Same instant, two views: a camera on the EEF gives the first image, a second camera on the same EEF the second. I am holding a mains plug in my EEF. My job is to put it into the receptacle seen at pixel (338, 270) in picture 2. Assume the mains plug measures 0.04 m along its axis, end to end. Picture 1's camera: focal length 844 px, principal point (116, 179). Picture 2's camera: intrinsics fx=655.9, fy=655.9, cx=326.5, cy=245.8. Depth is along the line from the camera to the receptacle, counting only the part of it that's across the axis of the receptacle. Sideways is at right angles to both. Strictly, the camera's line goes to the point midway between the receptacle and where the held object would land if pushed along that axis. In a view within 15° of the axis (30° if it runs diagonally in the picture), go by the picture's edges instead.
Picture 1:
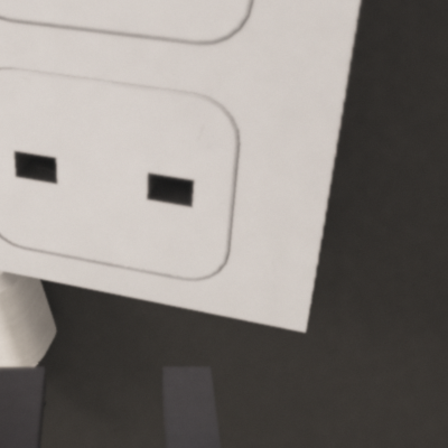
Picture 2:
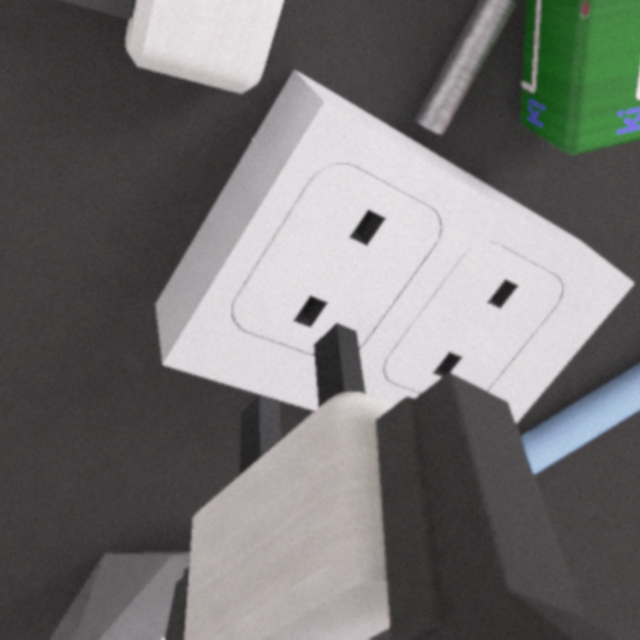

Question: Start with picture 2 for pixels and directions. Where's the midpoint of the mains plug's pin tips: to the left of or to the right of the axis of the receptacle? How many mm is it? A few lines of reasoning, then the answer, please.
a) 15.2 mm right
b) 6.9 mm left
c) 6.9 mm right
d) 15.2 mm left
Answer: Leading end at (295, 371), receptacle at (338, 270)
Gap along the axis ≈ 27.6 mm
Pushed straight in, it lands at (262, 284)
Its miss has a component of 74.7 px to the left
Scale that way ≈ 4.91 px/mm
Offset = 74.7 / 4.91 = 15.2 mm
Final answer: d
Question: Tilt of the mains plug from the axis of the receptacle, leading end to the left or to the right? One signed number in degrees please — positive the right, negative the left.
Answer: 15
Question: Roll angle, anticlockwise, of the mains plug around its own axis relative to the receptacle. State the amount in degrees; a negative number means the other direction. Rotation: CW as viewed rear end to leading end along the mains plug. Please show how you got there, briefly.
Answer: Across its leading end, its midline runs from (285, 368) to (305, 375)
Matched to the receptacle, that would run from (285, 368) to (305, 375)
So it's rolled about 0°
Final answer: 0
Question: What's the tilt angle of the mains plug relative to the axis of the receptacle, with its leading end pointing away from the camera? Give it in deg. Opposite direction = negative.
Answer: -8
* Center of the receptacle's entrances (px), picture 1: (101, 178)
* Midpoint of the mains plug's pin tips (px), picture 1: (103, 374)
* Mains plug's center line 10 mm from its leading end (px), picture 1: (102, 434)
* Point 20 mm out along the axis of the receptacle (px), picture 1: (56, 251)
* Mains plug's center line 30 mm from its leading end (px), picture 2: (305, 556)
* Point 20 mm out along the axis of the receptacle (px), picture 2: (371, 326)
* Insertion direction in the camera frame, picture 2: [-0.28, -0.48, 0.83]
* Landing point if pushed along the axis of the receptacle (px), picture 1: (156, 256)
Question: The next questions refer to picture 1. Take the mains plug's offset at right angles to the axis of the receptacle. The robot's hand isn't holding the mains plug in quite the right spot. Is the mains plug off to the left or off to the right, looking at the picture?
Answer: It's off to the right.
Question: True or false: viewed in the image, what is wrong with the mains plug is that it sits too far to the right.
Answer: True
